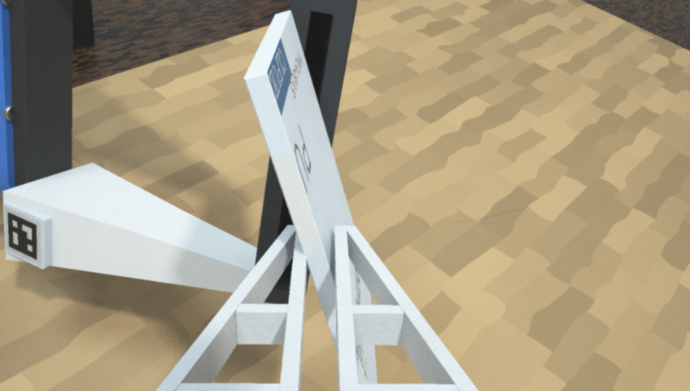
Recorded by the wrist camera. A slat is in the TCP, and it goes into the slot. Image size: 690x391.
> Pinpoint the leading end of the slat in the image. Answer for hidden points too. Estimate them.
(326, 158)
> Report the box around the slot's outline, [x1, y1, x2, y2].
[269, 10, 333, 291]
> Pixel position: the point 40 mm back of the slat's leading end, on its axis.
(322, 248)
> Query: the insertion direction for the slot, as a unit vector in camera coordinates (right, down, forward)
[-0.02, -0.40, 0.92]
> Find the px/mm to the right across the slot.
4.4
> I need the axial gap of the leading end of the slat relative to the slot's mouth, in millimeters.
1.4 mm
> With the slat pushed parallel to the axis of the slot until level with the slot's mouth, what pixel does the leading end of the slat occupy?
(326, 156)
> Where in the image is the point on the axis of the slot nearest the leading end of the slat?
(298, 166)
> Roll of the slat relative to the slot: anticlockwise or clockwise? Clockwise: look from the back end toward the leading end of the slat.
Anticlockwise
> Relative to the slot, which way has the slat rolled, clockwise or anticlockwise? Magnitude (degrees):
Anticlockwise, 25°
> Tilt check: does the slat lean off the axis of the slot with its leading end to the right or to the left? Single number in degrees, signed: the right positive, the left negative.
1
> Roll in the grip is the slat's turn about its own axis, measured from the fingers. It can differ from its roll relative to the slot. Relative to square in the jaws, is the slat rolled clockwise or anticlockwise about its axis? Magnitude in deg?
Anticlockwise, 16°
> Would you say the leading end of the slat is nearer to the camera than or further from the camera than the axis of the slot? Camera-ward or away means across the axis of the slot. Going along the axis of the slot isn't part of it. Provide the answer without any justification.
Nearer
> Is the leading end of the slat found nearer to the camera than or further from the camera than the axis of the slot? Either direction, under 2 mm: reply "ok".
Nearer
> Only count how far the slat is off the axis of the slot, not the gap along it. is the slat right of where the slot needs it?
yes
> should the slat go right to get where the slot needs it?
no
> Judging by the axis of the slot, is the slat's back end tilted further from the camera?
Yes
